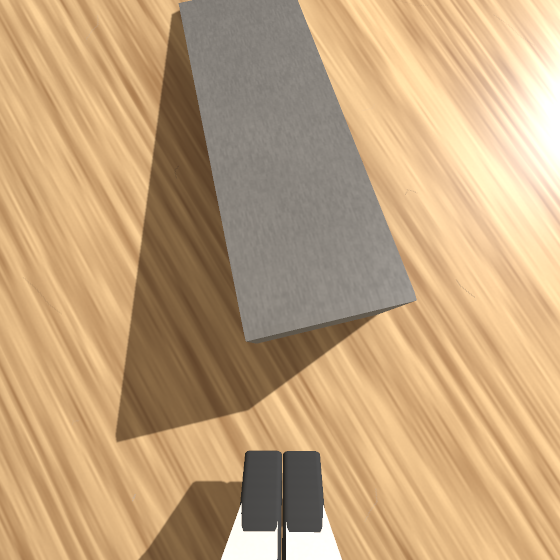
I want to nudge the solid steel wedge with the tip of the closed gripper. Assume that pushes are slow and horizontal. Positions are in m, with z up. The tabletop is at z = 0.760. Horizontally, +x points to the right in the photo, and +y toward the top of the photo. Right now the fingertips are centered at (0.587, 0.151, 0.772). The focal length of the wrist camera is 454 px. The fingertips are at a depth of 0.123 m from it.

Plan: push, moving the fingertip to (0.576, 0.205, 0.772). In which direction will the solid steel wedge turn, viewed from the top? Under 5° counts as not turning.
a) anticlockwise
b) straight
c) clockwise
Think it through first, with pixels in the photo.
The push goes from (282, 474) to (242, 275).
In the photo, it goes mostly up.
The center of mass is at (286, 186).
The push's line passes left of the center of mass.
Pushing up, left of the center of mass, turns it clockwise.
Answer: c

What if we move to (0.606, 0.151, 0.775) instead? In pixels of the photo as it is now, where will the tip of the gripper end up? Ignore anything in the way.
(353, 478)

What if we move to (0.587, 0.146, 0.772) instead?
(282, 493)
